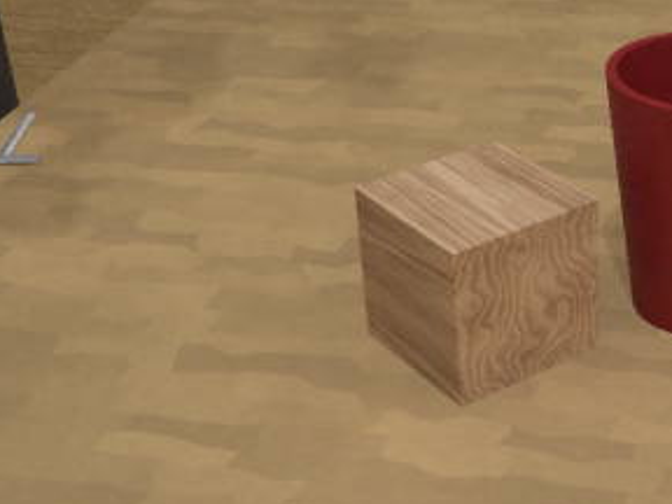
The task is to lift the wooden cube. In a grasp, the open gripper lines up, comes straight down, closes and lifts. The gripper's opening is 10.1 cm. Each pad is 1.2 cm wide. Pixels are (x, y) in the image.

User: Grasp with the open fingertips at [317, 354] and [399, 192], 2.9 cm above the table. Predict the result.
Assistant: It slips out as the fingers close.
